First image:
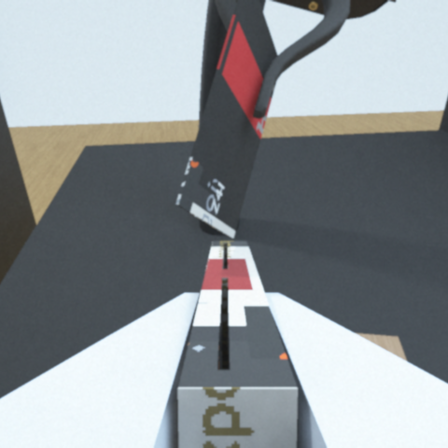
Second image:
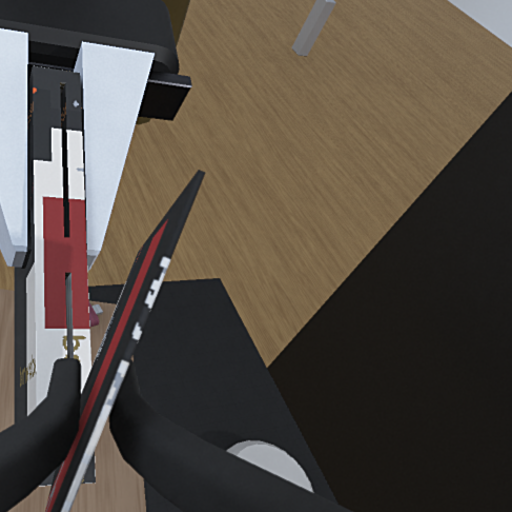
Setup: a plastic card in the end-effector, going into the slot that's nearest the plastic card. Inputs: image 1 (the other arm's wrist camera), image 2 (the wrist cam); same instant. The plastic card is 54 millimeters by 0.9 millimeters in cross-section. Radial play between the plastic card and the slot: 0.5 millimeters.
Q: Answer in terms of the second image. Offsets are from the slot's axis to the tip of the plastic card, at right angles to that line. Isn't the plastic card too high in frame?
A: Yes

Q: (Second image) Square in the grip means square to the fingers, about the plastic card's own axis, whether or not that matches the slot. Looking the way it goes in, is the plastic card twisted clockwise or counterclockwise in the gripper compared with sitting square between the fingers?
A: It's twisted clockwise in the gripper.

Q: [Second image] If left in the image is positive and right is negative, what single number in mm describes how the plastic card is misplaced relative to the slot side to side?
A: -6 mm

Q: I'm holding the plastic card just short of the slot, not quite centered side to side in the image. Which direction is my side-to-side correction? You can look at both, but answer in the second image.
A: Leftward.

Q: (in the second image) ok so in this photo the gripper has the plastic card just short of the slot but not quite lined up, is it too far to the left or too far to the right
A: too far to the right

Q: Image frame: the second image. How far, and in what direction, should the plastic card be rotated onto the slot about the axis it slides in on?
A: 22 degrees counterclockwise

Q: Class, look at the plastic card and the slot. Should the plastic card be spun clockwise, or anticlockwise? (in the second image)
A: anticlockwise

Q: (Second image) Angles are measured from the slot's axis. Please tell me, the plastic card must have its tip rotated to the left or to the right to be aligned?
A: To the left.

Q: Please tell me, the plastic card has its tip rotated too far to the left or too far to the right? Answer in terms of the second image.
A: Too far to the right.

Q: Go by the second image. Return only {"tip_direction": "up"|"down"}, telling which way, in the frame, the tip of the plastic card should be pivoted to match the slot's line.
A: {"tip_direction": "down"}
